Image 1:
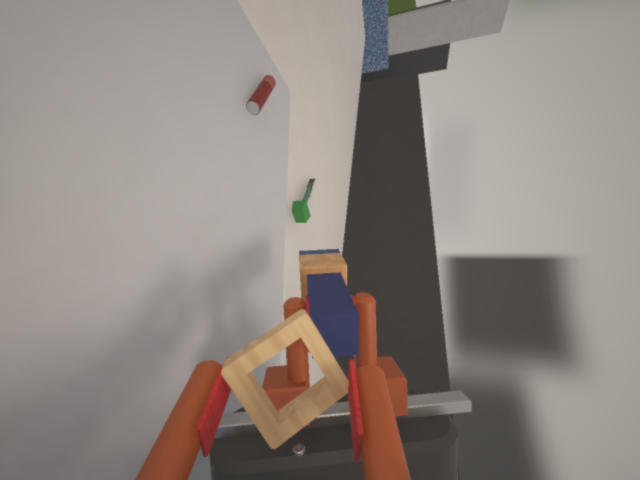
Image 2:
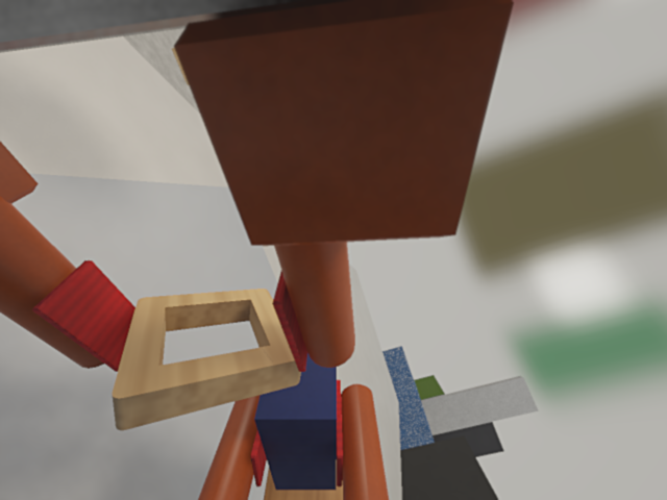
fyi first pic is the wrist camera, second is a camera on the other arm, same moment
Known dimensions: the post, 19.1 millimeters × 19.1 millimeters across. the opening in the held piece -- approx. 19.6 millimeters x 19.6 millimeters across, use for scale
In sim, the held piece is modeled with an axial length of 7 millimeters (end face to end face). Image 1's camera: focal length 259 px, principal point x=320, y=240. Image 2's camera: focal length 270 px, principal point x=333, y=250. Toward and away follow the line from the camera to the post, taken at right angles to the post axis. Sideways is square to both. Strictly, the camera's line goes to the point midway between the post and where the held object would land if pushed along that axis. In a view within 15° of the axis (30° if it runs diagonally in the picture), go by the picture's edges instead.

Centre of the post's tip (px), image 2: x=299, y=380
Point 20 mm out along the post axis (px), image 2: x=294, y=327
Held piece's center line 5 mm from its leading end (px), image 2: x=214, y=332
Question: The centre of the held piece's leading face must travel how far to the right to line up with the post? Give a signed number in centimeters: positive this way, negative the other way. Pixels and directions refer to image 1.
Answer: 1.85
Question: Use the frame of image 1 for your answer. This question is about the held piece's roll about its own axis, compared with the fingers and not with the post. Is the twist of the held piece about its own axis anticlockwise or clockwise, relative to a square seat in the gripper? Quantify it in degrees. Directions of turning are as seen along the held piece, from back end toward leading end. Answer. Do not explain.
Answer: Anticlockwise, 32 degrees
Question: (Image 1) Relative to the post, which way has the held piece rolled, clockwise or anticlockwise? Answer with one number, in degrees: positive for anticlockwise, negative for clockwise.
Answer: 27
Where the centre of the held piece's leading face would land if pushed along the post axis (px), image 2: x=227, y=387
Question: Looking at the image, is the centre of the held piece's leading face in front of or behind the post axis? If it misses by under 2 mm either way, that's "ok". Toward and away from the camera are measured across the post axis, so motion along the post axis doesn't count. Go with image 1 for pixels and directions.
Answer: ok
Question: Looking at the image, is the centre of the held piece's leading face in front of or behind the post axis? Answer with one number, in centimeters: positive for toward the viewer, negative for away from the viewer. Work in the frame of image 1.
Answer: -0.11
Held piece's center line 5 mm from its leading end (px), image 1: x=289, y=377
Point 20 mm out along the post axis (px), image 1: x=343, y=373
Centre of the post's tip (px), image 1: x=335, y=336
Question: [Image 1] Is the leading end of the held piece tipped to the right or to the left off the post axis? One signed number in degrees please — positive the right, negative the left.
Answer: -10
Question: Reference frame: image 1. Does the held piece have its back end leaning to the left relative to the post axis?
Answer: No
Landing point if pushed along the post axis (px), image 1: x=289, y=343
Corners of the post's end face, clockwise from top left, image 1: x=310, y=316, x=358, y=313, x=358, y=354, x=312, y=358
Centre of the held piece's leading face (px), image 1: x=287, y=370
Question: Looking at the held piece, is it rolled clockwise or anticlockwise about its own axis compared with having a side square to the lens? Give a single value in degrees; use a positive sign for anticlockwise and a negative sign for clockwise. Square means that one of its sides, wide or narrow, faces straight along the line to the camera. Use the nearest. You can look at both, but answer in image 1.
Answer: 18
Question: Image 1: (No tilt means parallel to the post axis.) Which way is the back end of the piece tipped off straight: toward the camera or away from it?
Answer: The back end is tipped toward the camera.
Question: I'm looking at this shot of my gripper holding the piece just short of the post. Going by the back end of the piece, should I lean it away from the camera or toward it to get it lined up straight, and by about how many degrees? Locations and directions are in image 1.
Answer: Away from the camera, 14°
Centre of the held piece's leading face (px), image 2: x=214, y=350
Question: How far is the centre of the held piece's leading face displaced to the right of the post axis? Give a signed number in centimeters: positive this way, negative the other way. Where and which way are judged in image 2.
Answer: -1.76
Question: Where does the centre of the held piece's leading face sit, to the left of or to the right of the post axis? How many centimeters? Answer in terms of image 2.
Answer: Left, 1.76 cm
